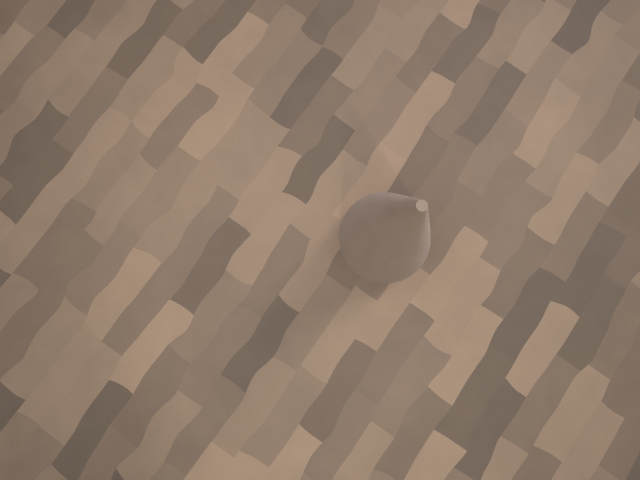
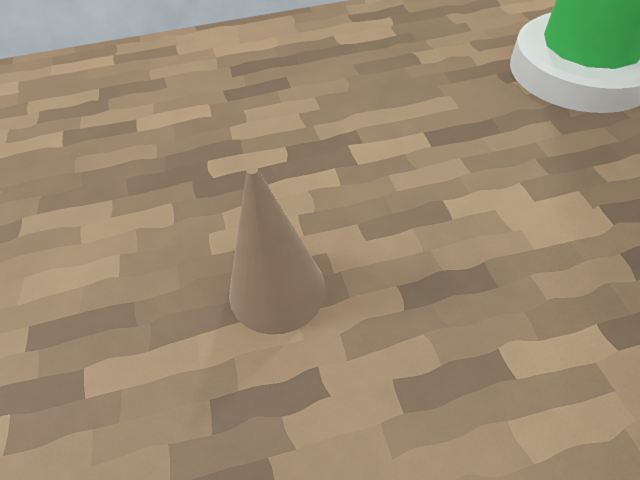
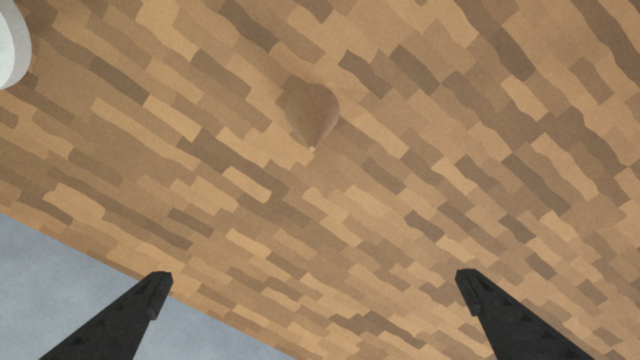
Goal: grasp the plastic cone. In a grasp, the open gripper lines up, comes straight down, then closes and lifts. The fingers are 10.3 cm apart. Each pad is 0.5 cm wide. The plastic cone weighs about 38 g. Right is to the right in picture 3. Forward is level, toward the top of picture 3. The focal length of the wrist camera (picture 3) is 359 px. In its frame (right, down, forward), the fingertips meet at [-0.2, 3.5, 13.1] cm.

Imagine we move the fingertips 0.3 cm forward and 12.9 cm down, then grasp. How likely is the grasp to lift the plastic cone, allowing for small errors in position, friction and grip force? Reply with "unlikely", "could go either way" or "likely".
likely

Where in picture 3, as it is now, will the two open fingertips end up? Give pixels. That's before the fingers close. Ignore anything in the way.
[237, 136] and [390, 135]
